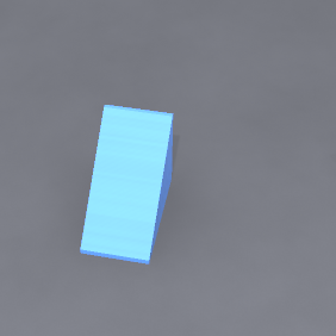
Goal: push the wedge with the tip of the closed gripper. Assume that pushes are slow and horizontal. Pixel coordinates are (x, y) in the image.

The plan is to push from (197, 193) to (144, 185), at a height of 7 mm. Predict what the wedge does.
It slides, and turns counterclockwise by about 30° (seen from above).
